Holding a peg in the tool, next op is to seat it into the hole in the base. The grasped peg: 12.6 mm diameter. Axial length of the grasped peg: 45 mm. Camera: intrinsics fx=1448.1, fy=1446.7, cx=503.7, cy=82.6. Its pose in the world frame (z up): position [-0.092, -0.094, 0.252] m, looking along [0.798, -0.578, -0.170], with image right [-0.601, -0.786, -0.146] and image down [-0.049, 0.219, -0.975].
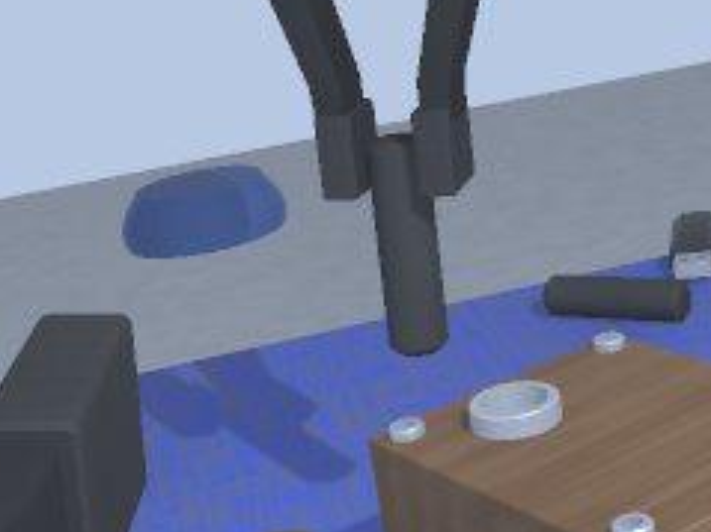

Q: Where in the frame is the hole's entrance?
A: [513, 398]
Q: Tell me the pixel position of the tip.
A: [419, 348]
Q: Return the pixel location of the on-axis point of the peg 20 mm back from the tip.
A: [409, 257]
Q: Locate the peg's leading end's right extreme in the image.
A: [441, 345]
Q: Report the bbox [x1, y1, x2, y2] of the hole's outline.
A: [478, 384, 548, 413]
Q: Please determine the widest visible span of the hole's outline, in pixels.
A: 71
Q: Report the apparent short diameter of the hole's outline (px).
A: 27
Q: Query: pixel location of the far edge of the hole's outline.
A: [510, 385]
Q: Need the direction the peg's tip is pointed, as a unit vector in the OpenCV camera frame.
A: [0.10, 0.98, 0.18]
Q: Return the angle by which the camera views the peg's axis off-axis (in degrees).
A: 69
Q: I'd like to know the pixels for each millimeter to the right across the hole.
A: 5.4
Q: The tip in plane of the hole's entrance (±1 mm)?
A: yes
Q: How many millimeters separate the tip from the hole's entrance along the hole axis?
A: 0.4 mm
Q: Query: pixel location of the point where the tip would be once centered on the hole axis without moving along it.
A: [513, 396]
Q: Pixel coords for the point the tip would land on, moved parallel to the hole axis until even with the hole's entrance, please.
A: [420, 350]
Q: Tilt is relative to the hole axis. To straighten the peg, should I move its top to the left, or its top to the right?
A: Top to the left
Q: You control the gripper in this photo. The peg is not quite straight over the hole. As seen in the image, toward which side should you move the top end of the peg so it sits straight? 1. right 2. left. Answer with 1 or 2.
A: 2
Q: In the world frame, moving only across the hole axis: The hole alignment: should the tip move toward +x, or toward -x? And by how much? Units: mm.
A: 38.3 mm -x
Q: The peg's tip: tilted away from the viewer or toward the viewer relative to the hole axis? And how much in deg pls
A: 1° away
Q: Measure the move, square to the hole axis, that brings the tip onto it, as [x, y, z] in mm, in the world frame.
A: [-38.3, 4.7, 0.0]
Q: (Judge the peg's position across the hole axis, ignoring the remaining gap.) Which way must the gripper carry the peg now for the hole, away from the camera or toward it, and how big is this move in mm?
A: Toward the camera, 34.9 mm.
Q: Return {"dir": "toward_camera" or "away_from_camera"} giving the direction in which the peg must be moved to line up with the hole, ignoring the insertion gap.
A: {"dir": "toward_camera"}
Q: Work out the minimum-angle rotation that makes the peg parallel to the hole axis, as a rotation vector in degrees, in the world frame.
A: [-2, 2, 0]
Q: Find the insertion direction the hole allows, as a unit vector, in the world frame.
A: [0.00, 0.00, -1.00]
